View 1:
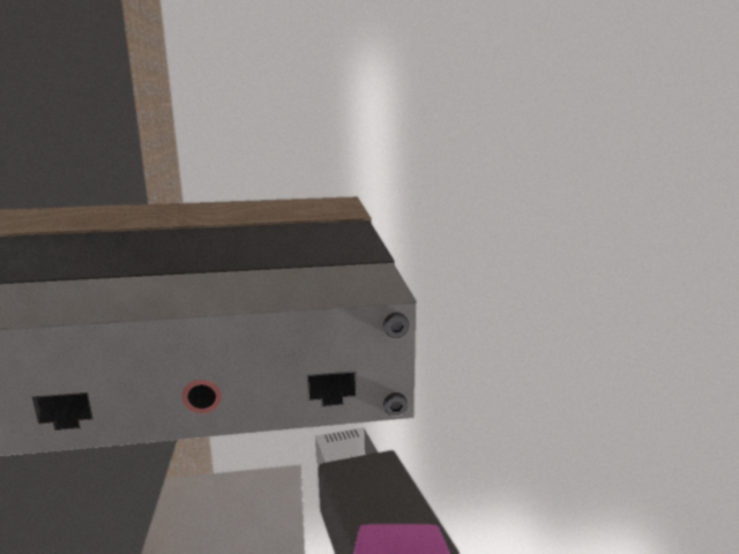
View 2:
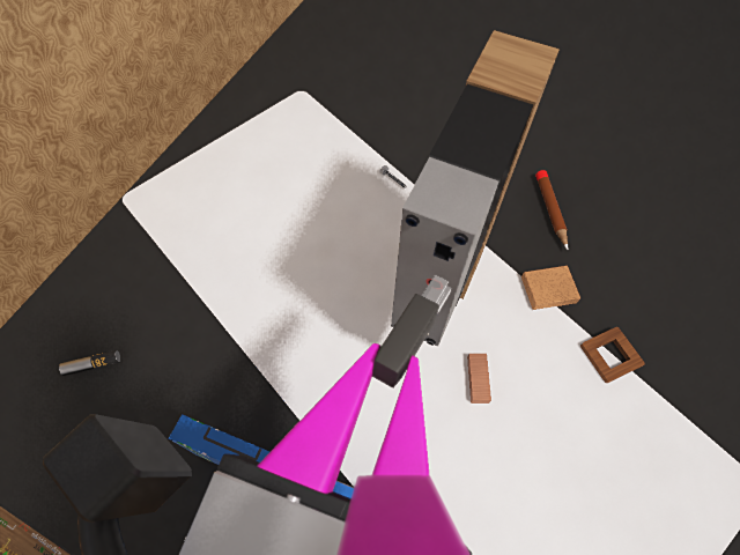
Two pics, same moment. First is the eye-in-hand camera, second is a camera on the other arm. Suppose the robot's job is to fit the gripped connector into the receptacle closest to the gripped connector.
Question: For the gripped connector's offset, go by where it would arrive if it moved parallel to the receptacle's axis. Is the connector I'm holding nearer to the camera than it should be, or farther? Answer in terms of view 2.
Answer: It's nearer than it should be.
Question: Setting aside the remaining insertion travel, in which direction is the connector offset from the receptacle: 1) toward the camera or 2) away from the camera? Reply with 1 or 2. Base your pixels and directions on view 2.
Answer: 1
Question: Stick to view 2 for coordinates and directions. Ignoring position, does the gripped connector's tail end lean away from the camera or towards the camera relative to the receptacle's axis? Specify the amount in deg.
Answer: towards, 8°
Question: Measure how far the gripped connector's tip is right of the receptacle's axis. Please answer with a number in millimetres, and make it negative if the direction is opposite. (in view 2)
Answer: +5
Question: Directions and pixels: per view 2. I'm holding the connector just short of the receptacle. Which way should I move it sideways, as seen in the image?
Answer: Left.
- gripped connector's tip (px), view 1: [339, 443]
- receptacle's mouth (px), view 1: [332, 386]
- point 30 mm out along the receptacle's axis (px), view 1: [344, 459]
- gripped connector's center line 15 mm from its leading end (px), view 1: [357, 480]
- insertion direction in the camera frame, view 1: [-0.14, -0.33, 0.93]
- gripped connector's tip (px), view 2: [439, 285]
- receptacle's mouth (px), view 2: [442, 251]
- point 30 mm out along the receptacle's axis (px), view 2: [418, 304]
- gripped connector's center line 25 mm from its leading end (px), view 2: [414, 325]
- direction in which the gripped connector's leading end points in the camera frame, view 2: [0.50, -0.68, 0.54]
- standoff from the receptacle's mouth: 17 mm
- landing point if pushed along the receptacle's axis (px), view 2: [453, 255]
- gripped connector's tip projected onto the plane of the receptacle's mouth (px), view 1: [333, 403]
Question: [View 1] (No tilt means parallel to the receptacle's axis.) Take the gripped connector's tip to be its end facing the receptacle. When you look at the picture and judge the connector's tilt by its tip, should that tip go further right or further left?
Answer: The tip should go further right.
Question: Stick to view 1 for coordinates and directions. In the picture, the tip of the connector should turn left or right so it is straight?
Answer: right
